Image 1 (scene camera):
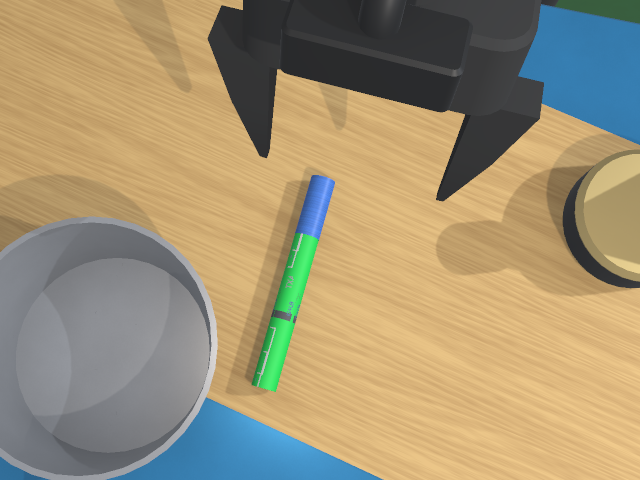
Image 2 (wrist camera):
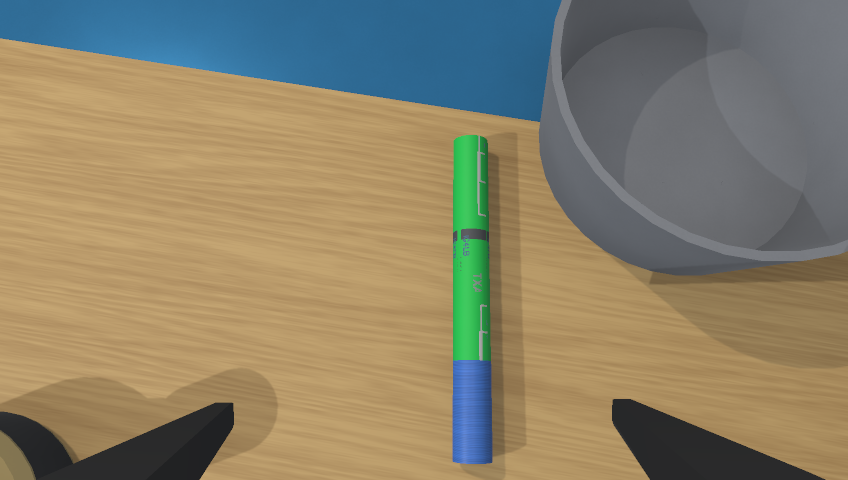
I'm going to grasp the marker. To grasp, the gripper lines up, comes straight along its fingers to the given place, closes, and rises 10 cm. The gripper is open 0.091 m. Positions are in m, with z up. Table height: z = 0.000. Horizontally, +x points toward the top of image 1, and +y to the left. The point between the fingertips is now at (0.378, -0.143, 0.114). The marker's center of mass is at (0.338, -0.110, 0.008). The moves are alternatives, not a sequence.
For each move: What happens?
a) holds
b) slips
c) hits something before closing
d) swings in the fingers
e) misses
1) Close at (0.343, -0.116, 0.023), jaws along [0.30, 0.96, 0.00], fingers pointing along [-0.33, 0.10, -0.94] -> e
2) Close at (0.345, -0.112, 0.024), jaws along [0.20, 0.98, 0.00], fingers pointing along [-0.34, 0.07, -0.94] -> e
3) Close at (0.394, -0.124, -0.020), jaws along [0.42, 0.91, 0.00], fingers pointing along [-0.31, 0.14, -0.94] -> c
